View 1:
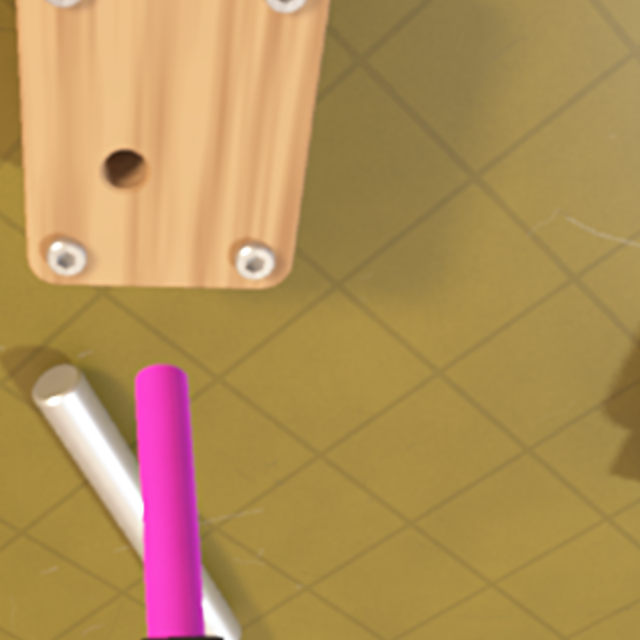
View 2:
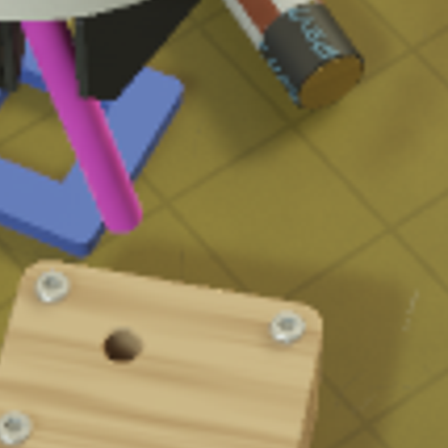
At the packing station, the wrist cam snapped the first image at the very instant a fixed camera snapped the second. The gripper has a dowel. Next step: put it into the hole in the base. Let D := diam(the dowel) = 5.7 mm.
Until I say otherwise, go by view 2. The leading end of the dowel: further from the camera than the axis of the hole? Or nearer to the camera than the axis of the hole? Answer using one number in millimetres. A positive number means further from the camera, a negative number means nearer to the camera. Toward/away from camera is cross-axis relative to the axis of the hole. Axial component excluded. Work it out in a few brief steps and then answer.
View 2: leading end at (122, 216), hole at (122, 344)
View 1: leading end at (161, 380), hole at (124, 171)
Let g be the gap along the axis, d the offset away from view 2's camera, and s the offset to the right in view 2
s ≈ 0.8 mm
In view 2 it looks 18.6 mm out along the axis: 0.52 g + 0.86 d = 18.6
In view 1 it looks 4.2 mm across the axis (right is positive): -0.97 d - 0.23 s = 4.2
Solving: g = 43.2 mm, d = -4.5 mm
So: -4.5

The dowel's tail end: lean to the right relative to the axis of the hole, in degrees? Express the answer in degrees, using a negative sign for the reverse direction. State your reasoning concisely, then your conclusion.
Leading end at (122, 216)
30 mm back along its center line: (74, 98)
If it were straight, that would be at (119, 95)
The difference has a component of 44.4 px to the left
At about 7.32 px/mm, that's 44.4 / 7.32 = 6.1 mm
Its tail end leans asin(6.1 / 30) = 12° that way, so its leading end points to the right
So: -12

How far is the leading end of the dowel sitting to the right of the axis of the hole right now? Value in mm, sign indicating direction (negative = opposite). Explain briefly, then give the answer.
Leading end at (122, 216), hole at (122, 344)
Gap along the axis ≈ 43.3 mm
Pushed straight in, it lands at (127, 369)
Its miss has a component of 4.9 px to the right
Scale that way ≈ 6.37 px/mm
Offset = 4.9 / 6.37 = 0.8 mm
So: 0.8
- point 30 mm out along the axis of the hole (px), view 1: (123, 316)
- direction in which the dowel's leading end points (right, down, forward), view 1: [-0.04, -0.88, 0.47]
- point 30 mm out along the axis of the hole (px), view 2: (118, 240)
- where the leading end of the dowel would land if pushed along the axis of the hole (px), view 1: (157, 159)
